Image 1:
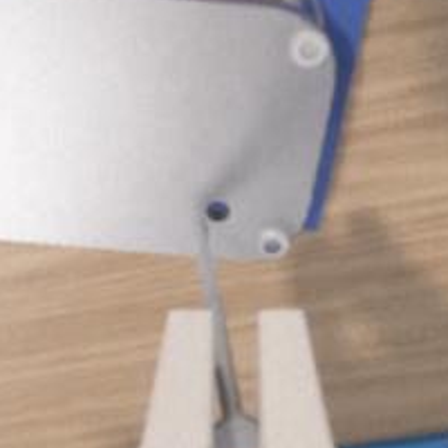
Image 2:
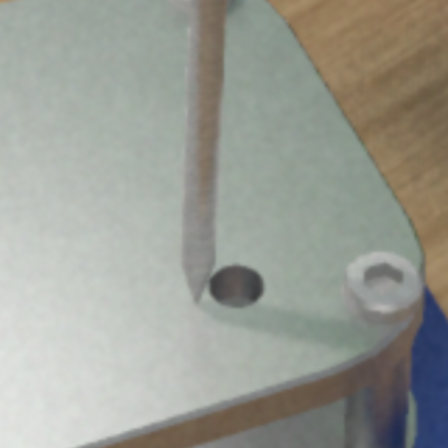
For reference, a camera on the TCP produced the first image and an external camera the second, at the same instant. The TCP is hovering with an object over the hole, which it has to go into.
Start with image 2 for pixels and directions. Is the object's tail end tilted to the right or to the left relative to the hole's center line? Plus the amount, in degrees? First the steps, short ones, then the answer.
Tip at (196, 301)
20 mm back along its center line: (204, 91)
If it were straight, that would be at (193, 114)
The difference has a component of 11.6 px to the right
At about 13.93 px/mm, that's 11.6 / 13.93 = 0.8 mm
Its tail end leans asin(0.8 / 20) = 2° that way, so its tip points to the left
Answer: right, 2°

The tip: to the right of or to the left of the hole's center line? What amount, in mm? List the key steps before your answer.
Tip at (196, 301), hole at (236, 286)
Gap along the axis ≈ 0.2 mm
Pushed straight in, it lands at (196, 303)
Its miss has a component of 40.3 px to the left
Scale that way ≈ 13.08 px/mm
Offset = 40.3 / 13.08 = 3.1 mm
Answer: left, 3.1 mm

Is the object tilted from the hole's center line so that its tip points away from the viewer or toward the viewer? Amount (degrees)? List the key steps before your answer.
Tip at (196, 301)
20 mm back along its center line: (204, 91)
If it were straight, that would be at (193, 114)
The difference has a component of 25.3 px away from the viewer
At about 9.77 px/mm, that's 25.3 / 9.77 = 2.6 mm
Its tail end leans asin(2.6 / 20) = 7° that way, so its tip points toward the viewer
Answer: toward, 7°

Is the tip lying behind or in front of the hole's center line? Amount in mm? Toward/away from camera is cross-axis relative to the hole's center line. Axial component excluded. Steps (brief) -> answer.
Image 2: tip at (196, 301), hole at (236, 286)
Image 1: tip at (197, 212), hole at (217, 211)
Let g be the gap along the axis, d the offset away from image 2's camera, and s the offset to the right in image 2
s ≈ -3.1 mm
In image 2 it looks -1.2 mm out along the axis: 0.67 g + 0.75 d + 0.01 s = -1.2
In image 1 it looks 0.1 mm out along the axis: 0.57 g - 0.72 d + 0.4 s = 0.1
Solving: g = 0.2 mm, d = -1.7 mm
Answer: in front, 1.7 mm
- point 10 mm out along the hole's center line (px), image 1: (218, 247)
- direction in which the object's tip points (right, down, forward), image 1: [-0.12, -0.42, 0.90]
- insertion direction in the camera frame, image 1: [-0.02, -0.50, 0.86]
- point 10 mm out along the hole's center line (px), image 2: (236, 195)
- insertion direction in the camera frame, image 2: [0.03, 0.76, 0.65]
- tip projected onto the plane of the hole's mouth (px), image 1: (197, 212)

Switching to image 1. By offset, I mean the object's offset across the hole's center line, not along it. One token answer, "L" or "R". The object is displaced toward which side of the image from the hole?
L

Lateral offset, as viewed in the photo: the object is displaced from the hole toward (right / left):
Left
